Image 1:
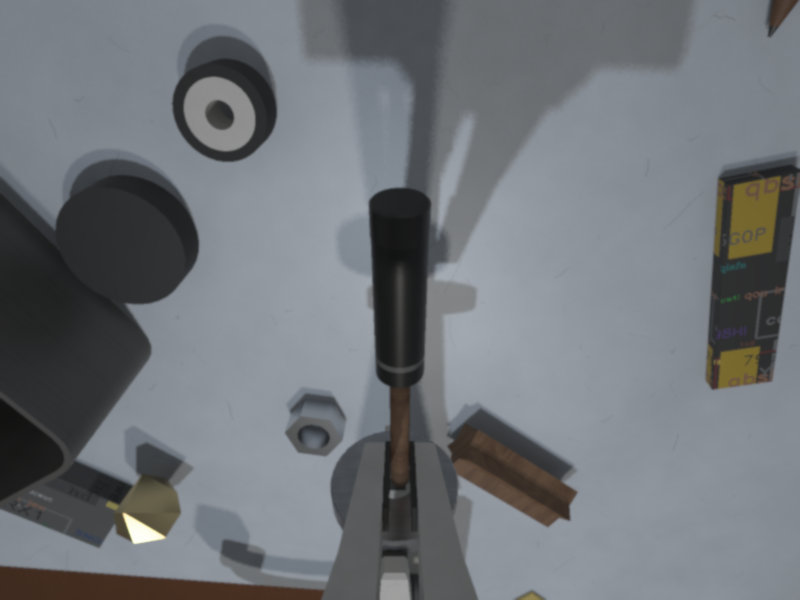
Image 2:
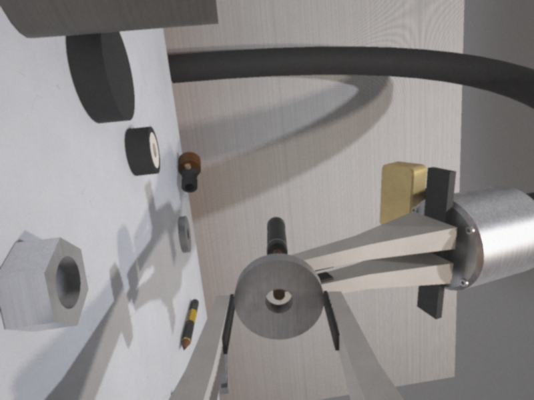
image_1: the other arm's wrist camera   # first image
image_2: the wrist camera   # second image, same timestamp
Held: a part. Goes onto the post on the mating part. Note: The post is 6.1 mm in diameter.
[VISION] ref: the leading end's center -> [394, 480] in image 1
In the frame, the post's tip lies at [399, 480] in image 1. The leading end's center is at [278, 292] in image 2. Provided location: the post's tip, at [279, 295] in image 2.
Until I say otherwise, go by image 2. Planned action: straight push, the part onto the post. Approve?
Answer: Yes. It's lined up and straight, so guide it straight on.
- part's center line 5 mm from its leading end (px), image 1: [394, 489]
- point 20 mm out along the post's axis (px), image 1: [399, 512]
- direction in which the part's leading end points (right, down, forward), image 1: [0.00, -0.79, -0.61]
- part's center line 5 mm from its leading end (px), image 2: [278, 298]
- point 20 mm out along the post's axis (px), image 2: [280, 318]
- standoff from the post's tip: 0.5 mm
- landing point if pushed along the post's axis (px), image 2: [278, 292]
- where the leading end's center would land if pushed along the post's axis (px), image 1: [394, 480]
